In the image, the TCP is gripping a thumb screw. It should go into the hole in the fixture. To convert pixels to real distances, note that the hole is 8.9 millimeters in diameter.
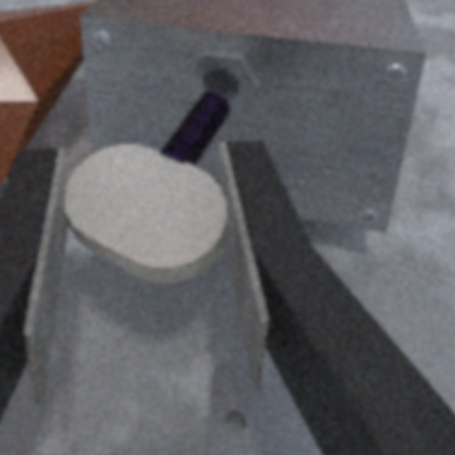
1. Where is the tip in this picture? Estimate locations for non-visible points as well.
(216, 103)
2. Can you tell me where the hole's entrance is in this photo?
(220, 85)
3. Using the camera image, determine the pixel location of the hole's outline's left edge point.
(202, 79)
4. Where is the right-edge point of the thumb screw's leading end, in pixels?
(230, 111)
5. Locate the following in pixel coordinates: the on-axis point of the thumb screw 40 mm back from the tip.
(118, 245)
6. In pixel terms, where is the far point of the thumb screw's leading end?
(213, 114)
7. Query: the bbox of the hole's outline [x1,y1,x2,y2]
[202, 68, 239, 101]
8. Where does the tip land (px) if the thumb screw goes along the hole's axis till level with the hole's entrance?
(218, 94)
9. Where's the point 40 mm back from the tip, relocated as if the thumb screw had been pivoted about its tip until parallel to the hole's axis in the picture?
(178, 241)
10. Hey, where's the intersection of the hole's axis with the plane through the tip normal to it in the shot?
(218, 93)
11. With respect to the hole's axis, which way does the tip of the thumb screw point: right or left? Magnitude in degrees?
Right, 15 degrees
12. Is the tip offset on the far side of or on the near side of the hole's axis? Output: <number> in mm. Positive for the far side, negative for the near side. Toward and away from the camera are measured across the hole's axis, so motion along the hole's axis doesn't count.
2.8
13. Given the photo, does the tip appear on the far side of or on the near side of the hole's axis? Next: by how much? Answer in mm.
Far side, 2.8 mm
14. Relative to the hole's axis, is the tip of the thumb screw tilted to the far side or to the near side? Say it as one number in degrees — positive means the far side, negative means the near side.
-12
